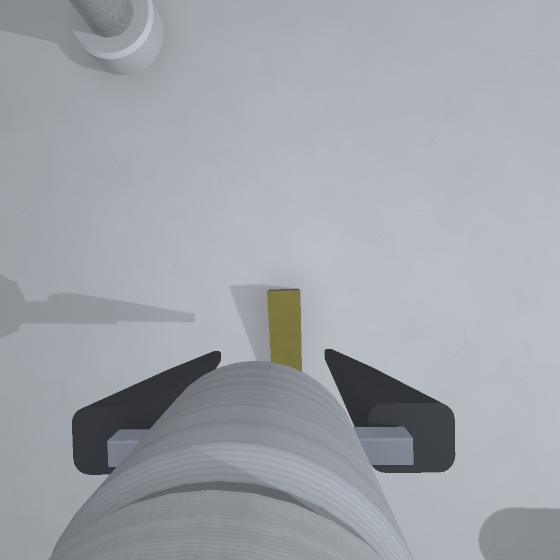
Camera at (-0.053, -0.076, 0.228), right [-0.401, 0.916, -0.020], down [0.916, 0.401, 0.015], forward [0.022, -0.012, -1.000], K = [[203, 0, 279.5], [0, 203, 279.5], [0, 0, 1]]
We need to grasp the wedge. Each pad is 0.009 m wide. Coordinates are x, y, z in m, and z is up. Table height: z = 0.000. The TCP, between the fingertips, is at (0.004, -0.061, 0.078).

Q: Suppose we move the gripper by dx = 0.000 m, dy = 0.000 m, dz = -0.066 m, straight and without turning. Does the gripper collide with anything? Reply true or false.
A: false

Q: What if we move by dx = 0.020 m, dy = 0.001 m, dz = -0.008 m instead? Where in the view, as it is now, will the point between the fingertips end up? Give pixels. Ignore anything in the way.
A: (263, 375)

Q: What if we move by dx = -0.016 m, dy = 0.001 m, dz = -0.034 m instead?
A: (282, 325)

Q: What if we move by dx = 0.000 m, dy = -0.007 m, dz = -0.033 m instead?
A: (267, 337)

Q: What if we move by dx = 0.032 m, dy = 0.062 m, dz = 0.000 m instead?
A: (332, 428)
